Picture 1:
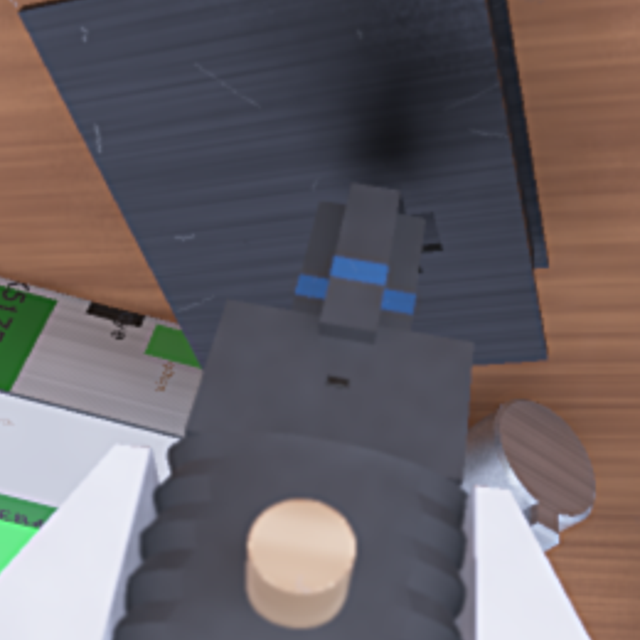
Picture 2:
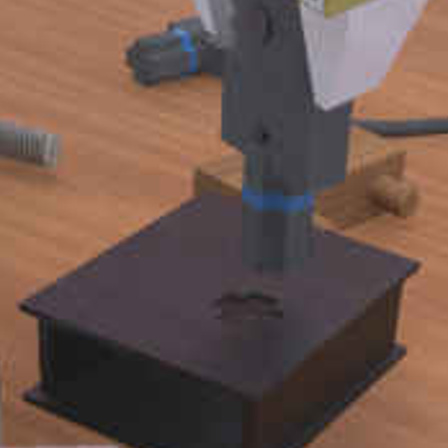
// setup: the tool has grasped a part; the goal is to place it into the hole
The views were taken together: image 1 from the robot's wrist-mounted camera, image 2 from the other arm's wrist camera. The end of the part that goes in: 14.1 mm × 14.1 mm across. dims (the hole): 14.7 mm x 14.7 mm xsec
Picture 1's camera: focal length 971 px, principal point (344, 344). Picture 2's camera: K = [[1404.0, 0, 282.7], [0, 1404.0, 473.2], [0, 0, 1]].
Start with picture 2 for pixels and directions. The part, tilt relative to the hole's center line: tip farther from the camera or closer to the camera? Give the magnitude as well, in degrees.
1° farther
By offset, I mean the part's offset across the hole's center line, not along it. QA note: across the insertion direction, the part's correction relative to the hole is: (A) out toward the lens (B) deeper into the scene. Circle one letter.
A
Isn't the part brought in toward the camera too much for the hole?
No
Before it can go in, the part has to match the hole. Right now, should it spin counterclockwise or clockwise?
counterclockwise
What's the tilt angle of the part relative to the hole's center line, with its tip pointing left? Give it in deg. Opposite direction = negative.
-1
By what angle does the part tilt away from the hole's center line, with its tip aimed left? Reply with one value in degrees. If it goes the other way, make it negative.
-1
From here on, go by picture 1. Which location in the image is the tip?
(370, 226)
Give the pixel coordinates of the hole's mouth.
(388, 237)
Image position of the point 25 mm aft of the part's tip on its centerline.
(342, 365)
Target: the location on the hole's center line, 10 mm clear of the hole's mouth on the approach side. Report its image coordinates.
(379, 283)
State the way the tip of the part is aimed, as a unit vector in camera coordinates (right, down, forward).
[0.14, -0.72, 0.68]
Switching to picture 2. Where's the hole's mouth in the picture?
(248, 309)
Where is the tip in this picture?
(274, 259)
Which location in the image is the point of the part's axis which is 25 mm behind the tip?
(282, 149)
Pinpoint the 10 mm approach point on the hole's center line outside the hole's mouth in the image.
(251, 266)
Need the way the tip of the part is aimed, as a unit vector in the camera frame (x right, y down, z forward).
[-0.06, 0.79, 0.61]
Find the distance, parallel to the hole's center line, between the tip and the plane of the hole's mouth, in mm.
8.4 mm
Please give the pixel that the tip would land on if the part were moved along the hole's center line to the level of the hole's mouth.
(271, 294)
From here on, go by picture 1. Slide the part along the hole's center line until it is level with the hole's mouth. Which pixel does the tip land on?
(378, 189)
